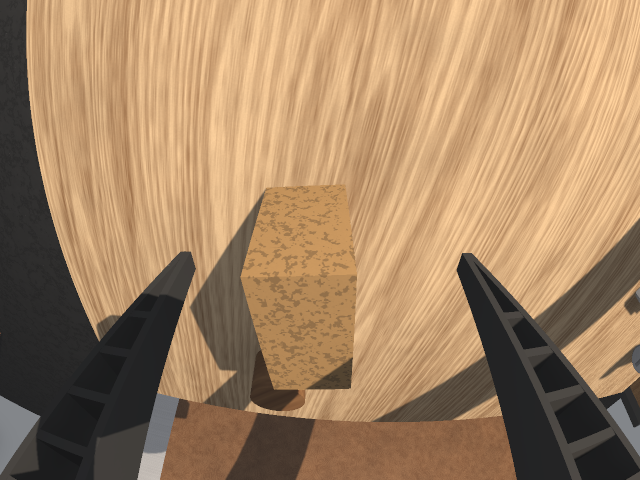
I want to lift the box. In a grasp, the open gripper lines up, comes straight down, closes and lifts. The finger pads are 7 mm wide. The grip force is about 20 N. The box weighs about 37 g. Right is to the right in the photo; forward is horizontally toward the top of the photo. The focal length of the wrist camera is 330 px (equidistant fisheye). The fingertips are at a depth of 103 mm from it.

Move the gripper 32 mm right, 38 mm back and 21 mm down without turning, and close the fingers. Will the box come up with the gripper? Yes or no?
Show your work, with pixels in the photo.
Open fingertips: (298, 297) and (484, 293)
Their height above the table: 30 mm
Way in: a finger hits the box at (286, 354).
Answer: No
